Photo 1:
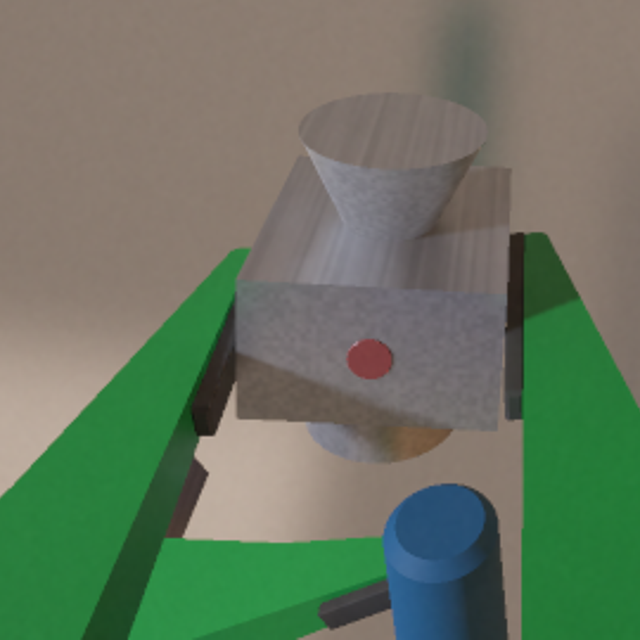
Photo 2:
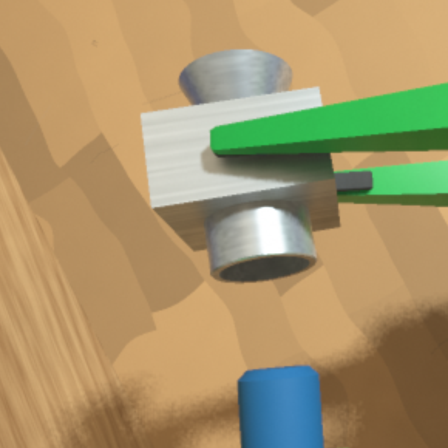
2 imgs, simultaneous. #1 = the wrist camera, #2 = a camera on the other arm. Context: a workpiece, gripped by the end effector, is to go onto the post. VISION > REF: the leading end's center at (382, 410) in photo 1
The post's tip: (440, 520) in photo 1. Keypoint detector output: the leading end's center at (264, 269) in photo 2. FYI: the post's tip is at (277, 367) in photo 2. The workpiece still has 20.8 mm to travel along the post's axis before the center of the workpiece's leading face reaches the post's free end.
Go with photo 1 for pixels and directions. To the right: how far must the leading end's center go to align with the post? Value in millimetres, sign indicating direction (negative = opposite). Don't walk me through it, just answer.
6.3
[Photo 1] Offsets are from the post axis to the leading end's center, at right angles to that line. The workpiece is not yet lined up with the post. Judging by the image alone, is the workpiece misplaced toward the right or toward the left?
Toward the left
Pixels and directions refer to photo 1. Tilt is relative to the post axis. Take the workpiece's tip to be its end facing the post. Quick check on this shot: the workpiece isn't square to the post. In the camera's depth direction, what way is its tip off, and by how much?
Toward the camera, 4.1°
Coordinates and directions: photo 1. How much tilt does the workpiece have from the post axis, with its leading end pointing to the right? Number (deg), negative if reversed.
-8.0
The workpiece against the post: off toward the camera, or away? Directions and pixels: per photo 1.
away
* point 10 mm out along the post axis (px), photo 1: (434, 468)
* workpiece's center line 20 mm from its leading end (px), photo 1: (388, 285)
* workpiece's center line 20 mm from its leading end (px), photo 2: (251, 180)
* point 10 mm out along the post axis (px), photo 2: (274, 321)
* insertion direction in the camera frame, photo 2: [0.08, 0.99, -0.09]
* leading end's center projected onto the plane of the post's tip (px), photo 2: (271, 369)
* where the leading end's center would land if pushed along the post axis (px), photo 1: (396, 519)
